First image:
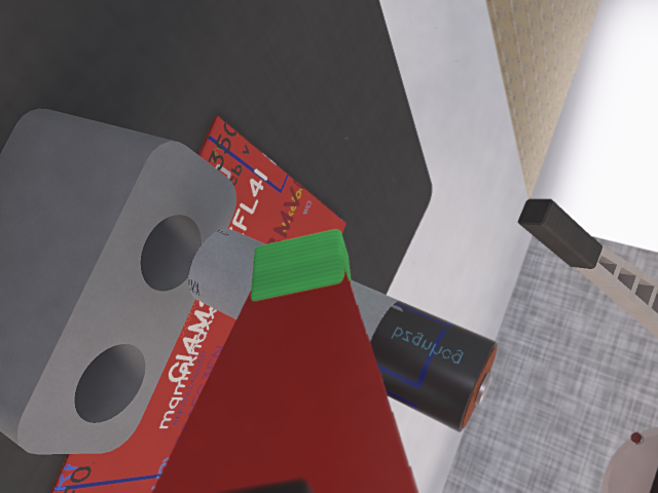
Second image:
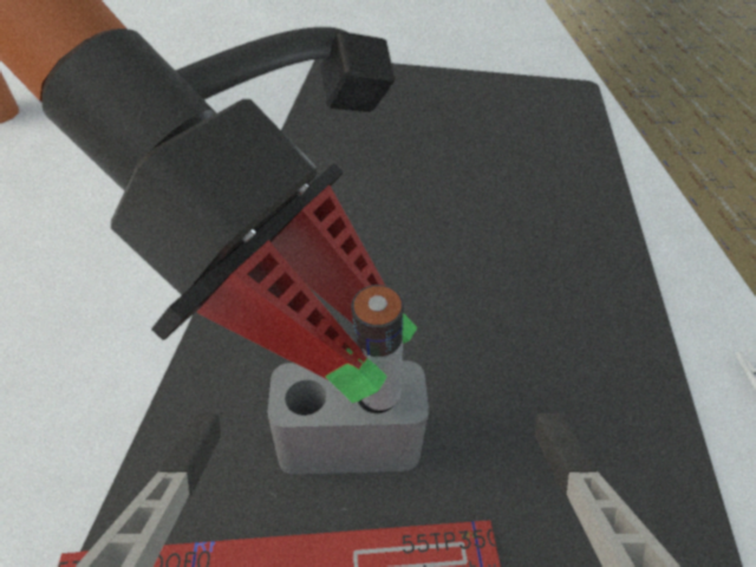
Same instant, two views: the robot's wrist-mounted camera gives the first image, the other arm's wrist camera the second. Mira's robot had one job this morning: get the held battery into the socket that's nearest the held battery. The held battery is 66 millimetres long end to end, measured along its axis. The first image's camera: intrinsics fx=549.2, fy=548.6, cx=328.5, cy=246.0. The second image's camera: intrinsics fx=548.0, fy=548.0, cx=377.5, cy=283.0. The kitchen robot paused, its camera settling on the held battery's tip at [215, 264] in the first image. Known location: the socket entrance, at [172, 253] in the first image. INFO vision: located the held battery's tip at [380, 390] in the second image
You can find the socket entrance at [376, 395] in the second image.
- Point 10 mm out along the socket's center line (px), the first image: [203, 265]
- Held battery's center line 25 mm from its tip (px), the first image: [303, 305]
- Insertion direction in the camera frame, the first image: [-0.84, -0.27, 0.47]
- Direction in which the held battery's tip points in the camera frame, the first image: [-0.85, -0.34, 0.40]
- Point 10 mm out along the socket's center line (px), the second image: [377, 383]
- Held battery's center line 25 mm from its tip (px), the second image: [379, 362]
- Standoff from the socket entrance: 10.0 mm
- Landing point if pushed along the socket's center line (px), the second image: [379, 402]
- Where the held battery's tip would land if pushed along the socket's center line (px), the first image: [184, 253]
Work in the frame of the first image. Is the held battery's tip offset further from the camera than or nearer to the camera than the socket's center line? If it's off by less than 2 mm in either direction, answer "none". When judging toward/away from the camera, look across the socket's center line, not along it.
Further
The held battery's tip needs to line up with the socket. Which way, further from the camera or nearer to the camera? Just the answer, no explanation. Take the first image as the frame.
Nearer
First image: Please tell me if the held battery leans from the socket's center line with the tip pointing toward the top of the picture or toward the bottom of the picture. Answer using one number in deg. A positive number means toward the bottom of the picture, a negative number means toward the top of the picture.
-3
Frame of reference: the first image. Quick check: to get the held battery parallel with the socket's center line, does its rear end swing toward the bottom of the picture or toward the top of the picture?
Up
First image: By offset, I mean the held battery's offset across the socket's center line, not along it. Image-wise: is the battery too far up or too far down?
Too far up
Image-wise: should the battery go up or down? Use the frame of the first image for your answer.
Down
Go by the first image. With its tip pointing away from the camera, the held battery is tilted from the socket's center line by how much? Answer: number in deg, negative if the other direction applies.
-5
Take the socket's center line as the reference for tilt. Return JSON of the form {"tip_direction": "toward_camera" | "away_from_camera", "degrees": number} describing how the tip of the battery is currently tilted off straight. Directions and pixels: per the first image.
{"tip_direction": "toward_camera", "degrees": 5}
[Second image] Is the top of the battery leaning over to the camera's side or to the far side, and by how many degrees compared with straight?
To the camera's side, 5 degrees.
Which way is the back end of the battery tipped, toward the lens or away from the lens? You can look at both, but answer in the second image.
Toward the lens
